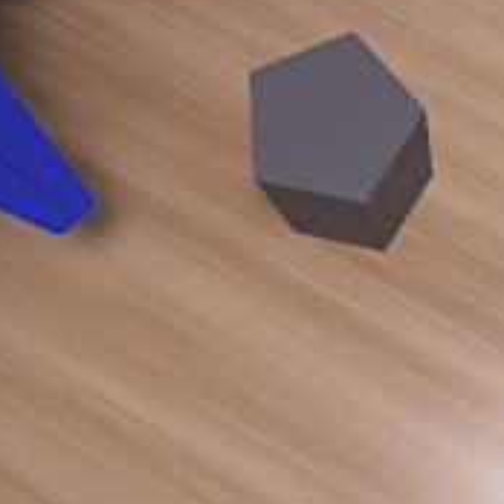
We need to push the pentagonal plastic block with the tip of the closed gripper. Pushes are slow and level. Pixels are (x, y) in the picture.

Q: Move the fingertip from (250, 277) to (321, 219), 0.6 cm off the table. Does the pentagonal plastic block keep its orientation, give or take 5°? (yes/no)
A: yes
